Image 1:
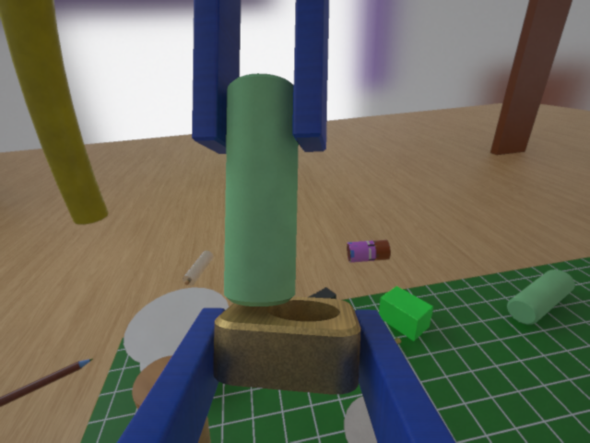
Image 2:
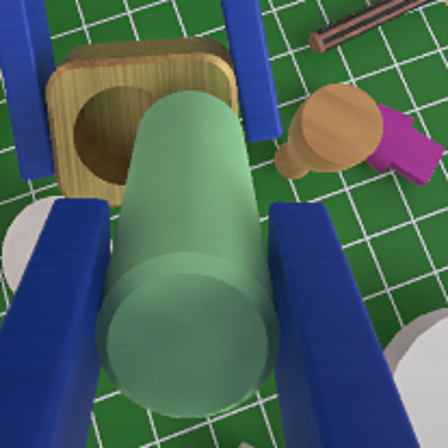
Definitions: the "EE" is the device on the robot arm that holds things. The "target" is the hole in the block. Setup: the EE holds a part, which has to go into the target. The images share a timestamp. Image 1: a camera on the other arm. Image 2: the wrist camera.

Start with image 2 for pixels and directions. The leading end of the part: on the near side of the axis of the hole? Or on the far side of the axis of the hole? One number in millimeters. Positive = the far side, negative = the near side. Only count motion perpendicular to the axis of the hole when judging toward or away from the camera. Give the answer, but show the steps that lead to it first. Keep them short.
Image 2: leading end at [190, 139], hole at [125, 136]
Image 1: leading end at [260, 298], hole at [303, 309]
Let g be the gap along the axis, d the offset away from image 2's camera, and s the offset to the right in image 2
s ≈ 15.8 mm
In image 2 it looks -3.6 mm out along the axis: 0.38 g + 0.92 d - 0.11 s = -3.6
In image 1 it looks 3.3 mm out along the axis: 0.96 g + 0.27 d + 0.08 s = 3.3
Solving: g = 3.0 mm, d = -3.3 mm
Final answer: -3.3
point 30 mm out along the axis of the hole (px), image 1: [305, 226]
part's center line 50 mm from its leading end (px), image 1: [262, 162]
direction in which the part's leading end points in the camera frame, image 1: [-0.02, 1.00, 0.02]
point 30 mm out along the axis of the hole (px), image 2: [110, 189]
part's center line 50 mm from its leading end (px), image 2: [188, 245]
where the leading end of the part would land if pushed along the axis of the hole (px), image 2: [190, 134]
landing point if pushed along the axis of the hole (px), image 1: [259, 306]
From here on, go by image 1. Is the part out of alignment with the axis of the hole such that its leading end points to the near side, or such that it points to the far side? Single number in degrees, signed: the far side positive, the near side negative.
0
